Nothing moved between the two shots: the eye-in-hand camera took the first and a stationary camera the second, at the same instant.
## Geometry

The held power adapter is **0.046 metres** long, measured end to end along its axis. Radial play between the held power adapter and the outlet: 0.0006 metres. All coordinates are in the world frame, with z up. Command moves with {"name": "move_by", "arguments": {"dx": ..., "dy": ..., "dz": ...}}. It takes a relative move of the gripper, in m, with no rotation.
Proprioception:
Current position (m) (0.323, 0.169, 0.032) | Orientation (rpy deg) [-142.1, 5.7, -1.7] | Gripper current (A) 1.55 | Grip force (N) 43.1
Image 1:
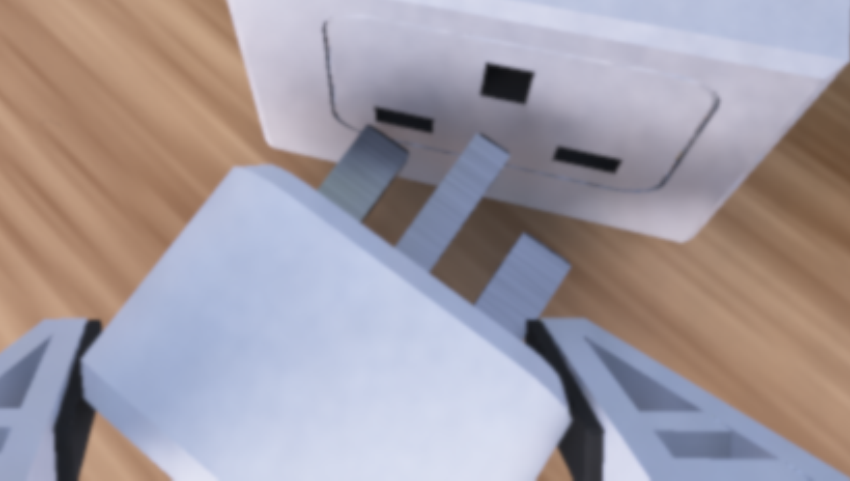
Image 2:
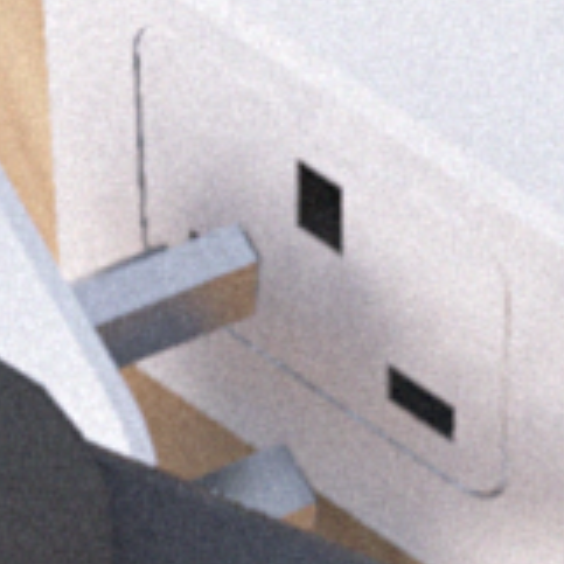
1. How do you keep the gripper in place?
{"name": "move_by", "arguments": {"dx": 0.000, "dy": 0.000, "dz": 0.000}}
